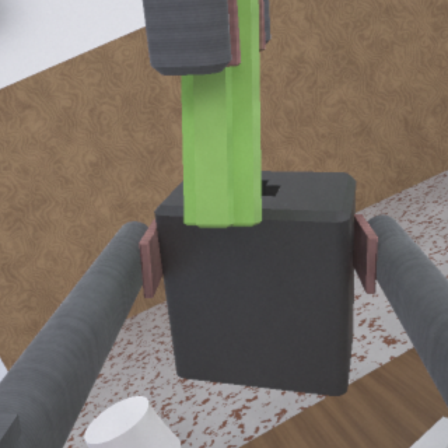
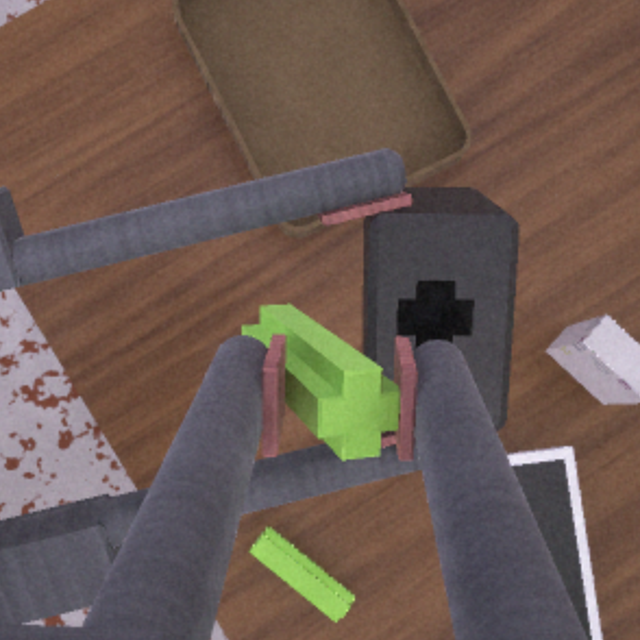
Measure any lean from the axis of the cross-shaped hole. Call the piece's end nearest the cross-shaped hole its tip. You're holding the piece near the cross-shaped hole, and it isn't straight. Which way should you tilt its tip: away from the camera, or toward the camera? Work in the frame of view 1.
away

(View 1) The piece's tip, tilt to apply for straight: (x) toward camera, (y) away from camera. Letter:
y

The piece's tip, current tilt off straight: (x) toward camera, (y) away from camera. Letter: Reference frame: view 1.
x

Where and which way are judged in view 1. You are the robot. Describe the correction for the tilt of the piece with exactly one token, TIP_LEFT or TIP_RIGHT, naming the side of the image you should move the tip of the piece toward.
TIP_RIGHT

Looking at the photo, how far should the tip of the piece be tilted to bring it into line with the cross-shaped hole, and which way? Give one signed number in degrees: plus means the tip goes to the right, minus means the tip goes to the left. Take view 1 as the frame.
3.2°

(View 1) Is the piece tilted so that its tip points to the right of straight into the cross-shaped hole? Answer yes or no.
no

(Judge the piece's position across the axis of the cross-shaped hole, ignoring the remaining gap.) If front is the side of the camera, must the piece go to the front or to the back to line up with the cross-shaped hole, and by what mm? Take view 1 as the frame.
To the back, 33.2 mm.

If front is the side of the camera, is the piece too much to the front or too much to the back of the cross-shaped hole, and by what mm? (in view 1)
Too much to the front, 33.2 mm.

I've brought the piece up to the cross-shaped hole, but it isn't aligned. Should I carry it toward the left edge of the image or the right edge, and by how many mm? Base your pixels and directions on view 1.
The right edge, 6.0 mm
